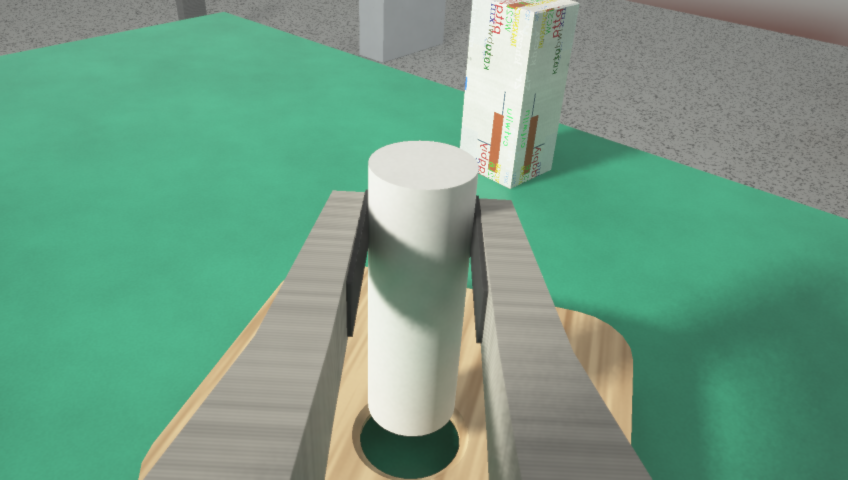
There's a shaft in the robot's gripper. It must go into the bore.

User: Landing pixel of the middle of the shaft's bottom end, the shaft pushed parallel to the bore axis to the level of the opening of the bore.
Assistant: (410, 426)
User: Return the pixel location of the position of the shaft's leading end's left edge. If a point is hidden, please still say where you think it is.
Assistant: (368, 399)
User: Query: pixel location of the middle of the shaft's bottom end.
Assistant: (411, 401)
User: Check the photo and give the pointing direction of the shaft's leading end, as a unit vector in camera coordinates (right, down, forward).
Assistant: [-0.05, 0.84, 0.54]
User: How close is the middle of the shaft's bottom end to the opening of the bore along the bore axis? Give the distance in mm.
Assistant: 8 mm
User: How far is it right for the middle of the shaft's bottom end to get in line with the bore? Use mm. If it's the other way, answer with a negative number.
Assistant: 0
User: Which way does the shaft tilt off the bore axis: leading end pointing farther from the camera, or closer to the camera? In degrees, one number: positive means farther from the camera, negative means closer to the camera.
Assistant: -0.6
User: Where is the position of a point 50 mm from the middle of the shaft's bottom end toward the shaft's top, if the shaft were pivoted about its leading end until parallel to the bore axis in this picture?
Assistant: (421, 207)
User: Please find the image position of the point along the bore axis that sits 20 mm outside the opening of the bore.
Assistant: (413, 368)
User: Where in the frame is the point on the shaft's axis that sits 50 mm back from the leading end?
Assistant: (421, 205)
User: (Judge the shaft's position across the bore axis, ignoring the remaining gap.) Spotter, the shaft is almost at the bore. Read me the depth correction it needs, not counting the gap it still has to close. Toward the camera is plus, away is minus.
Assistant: +2 mm
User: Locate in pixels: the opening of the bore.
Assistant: (410, 432)
